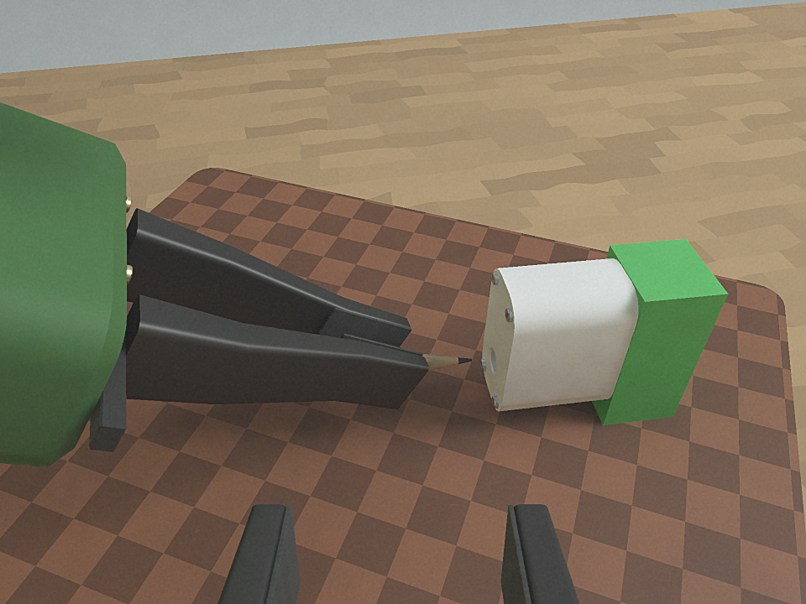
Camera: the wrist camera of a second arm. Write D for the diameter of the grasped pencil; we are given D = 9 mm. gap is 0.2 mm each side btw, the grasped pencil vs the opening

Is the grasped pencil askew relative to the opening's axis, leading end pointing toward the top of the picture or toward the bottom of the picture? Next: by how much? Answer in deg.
2° down
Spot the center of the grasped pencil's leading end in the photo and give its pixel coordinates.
(471, 360)
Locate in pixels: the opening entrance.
(492, 360)
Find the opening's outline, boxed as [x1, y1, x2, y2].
[489, 348, 496, 372]
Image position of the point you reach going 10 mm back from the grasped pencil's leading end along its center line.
(445, 361)
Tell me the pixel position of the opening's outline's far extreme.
(489, 360)
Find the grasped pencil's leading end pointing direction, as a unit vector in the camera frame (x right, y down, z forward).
[1.00, -0.05, 0.07]
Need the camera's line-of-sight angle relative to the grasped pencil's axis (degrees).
81
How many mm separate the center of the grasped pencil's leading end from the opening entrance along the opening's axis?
9 mm
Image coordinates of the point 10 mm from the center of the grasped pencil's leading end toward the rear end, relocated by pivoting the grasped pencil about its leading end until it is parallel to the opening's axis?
(445, 362)
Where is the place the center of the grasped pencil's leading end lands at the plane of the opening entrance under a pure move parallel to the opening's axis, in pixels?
(494, 357)
